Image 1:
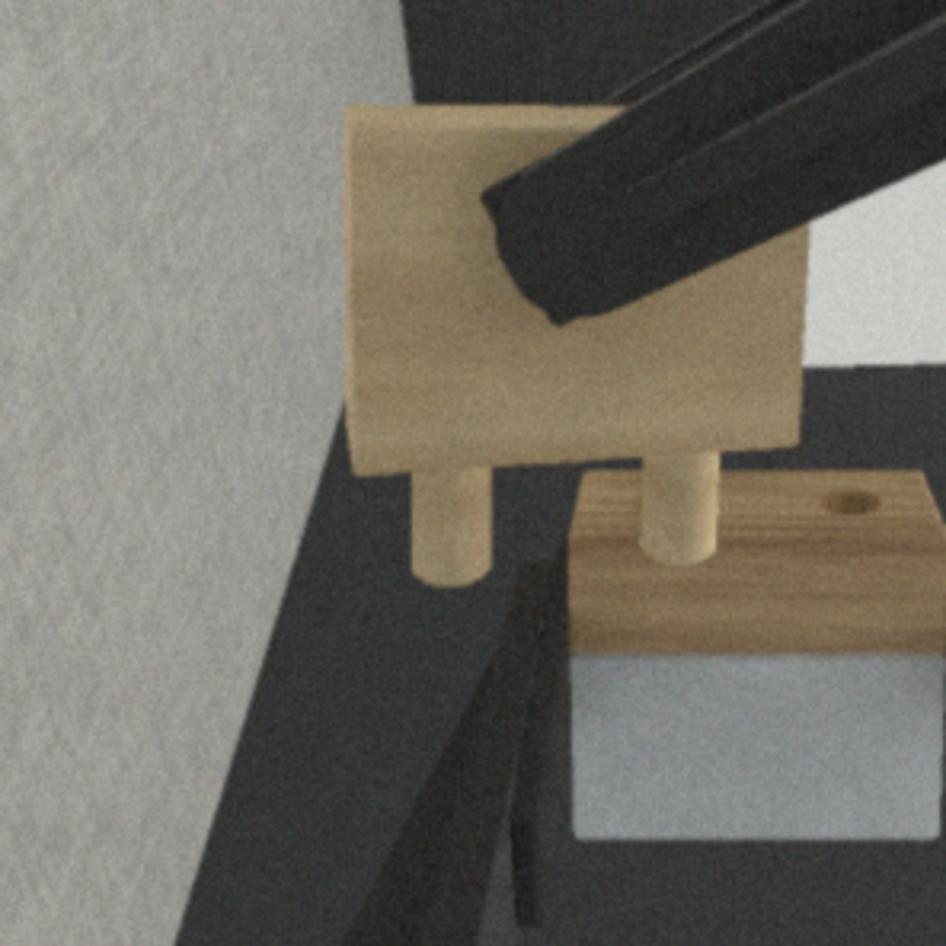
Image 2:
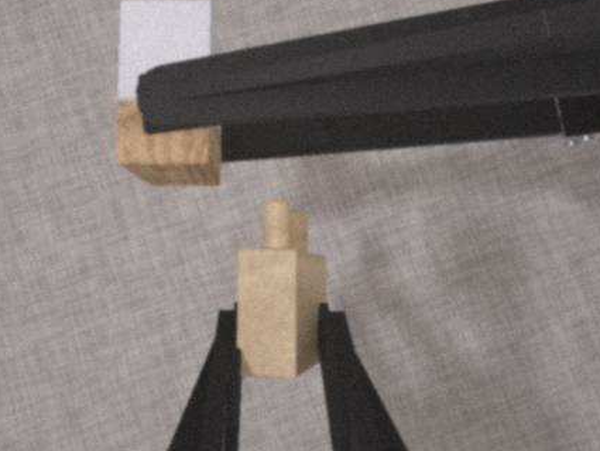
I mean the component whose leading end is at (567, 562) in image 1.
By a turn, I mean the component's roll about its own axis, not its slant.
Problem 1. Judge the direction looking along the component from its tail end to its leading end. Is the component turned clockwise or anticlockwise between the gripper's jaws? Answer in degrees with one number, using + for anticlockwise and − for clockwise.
17
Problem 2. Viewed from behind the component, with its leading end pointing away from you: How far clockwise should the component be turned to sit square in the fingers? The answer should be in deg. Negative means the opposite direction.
17
